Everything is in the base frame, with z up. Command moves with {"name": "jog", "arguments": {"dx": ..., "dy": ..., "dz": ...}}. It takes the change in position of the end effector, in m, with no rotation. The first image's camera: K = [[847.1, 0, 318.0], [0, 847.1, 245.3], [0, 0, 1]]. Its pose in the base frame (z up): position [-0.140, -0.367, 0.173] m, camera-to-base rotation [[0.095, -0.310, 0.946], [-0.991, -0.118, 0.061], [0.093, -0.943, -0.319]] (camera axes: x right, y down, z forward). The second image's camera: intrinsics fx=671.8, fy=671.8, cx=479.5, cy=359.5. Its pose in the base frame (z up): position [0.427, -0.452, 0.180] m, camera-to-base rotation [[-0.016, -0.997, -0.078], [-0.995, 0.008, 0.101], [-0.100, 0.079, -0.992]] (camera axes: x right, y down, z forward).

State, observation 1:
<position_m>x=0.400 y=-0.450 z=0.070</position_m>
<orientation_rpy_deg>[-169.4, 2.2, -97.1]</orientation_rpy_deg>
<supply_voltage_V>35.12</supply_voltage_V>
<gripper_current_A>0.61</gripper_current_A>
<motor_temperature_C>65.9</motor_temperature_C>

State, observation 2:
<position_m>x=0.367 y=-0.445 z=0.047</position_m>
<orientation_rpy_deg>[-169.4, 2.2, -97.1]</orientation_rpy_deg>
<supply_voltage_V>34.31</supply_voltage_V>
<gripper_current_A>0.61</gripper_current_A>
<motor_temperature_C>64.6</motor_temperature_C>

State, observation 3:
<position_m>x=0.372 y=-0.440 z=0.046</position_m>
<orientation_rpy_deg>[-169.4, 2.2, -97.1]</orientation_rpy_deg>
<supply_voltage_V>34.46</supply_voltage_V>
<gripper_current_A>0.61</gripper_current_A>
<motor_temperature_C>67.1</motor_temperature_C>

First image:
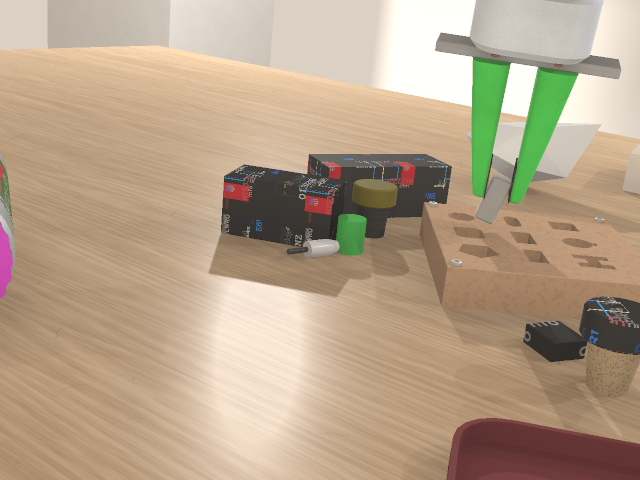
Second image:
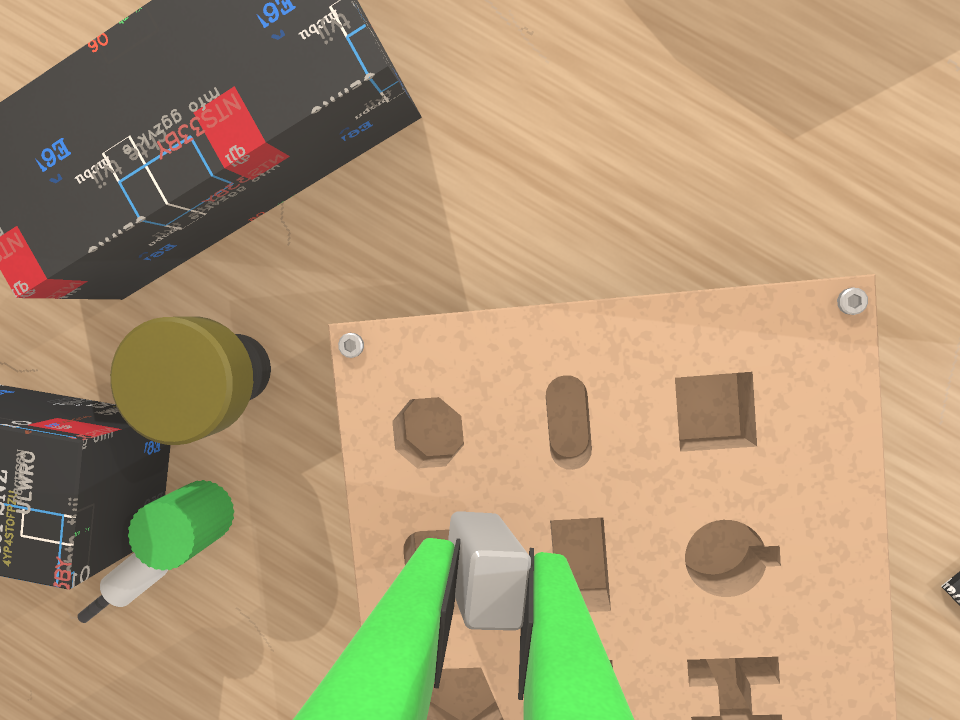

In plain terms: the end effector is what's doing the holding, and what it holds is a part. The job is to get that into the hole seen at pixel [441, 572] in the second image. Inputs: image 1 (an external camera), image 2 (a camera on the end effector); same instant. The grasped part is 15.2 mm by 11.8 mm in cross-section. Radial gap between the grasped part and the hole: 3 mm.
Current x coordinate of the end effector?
0.372

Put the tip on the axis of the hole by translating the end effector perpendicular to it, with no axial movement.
{"name": "jog", "arguments": {"dx": -0.010, "dy": 0.009, "dz": 0.000}}
